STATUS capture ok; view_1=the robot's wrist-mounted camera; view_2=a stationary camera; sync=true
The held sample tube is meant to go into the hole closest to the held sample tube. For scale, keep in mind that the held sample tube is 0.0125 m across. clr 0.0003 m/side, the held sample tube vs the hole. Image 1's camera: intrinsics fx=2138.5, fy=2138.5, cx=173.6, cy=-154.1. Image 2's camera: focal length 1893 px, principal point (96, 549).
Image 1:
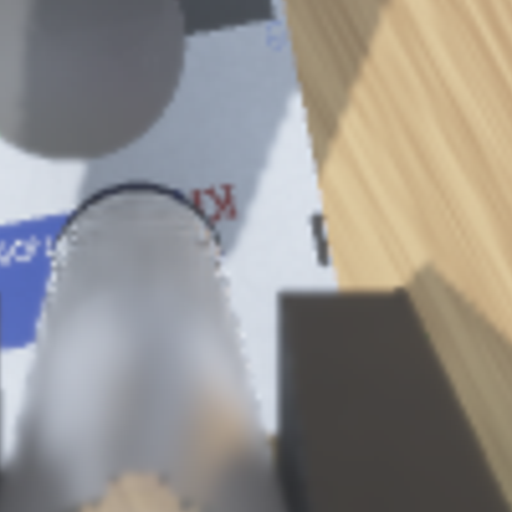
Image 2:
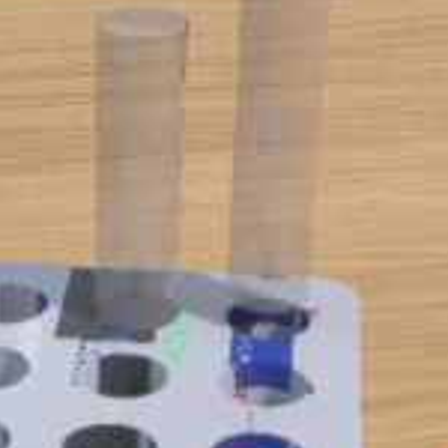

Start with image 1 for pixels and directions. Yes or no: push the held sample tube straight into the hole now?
Yes. It's lined up and straight, so push it straight in.

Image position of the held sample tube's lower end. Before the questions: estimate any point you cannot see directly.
(138, 276)

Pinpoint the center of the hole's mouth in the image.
(138, 270)

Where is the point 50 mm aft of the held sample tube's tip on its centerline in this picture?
(139, 448)

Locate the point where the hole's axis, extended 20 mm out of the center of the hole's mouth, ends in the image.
(138, 322)

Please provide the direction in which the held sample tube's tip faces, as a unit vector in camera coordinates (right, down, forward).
[-0.02, 0.03, 1.00]

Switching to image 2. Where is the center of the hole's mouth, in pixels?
(268, 318)

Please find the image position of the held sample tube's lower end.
(268, 295)

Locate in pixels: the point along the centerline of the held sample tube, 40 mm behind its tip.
(284, 34)

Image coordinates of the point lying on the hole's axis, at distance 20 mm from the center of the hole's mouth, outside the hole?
(276, 194)

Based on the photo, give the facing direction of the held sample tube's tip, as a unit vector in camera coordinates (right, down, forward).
[0.00, 0.82, 0.57]

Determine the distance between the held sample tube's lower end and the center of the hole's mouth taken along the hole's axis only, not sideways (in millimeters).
3.8 mm

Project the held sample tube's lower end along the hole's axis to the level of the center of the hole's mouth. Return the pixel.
(266, 318)

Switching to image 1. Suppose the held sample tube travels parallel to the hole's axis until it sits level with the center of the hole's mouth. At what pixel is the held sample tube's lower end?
(138, 267)
